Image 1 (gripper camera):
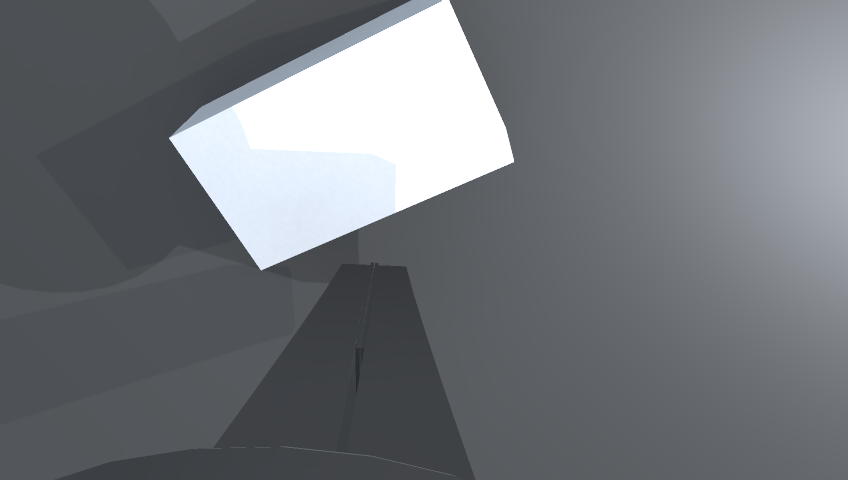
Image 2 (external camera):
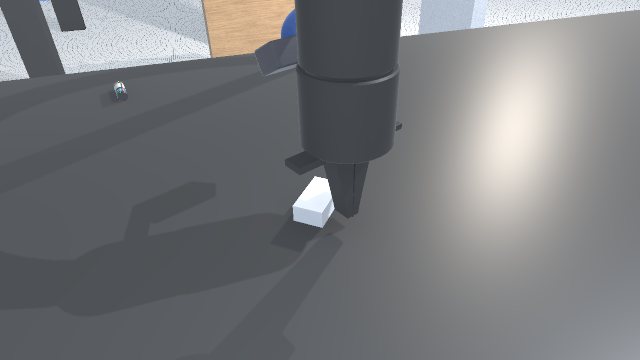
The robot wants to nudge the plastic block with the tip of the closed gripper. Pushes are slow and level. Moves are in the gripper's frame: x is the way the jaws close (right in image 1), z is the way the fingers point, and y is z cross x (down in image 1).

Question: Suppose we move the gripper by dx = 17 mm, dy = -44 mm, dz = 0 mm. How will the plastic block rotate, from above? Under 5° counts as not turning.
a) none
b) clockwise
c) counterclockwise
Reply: c
